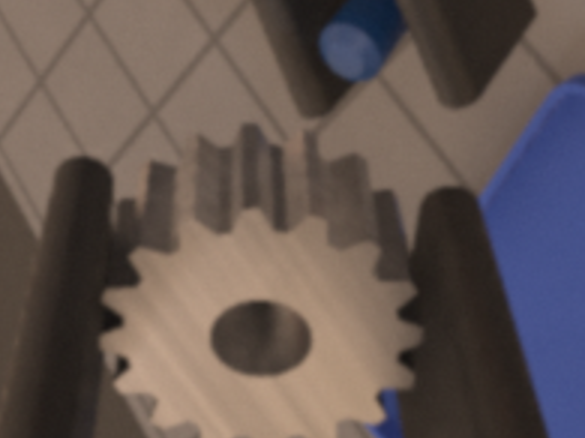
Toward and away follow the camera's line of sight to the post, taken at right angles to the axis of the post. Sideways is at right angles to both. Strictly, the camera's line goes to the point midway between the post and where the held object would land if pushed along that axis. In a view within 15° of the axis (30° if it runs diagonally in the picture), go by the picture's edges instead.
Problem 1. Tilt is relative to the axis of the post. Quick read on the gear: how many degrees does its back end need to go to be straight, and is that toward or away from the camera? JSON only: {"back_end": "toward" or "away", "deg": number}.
{"back_end": "away", "deg": 17}

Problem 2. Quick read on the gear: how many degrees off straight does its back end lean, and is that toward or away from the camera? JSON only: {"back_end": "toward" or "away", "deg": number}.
{"back_end": "toward", "deg": 17}

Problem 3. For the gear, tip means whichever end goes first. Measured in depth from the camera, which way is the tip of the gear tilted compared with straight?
Away from the camera

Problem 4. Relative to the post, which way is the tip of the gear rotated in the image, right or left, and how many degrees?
Left, 26 degrees

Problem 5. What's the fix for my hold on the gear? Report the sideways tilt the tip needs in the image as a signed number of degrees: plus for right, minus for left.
26°

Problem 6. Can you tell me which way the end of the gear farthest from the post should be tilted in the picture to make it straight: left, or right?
Left

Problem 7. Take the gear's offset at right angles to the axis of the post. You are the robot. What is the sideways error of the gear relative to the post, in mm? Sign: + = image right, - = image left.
+3.6 mm

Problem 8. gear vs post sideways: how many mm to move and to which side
3.6 mm, left
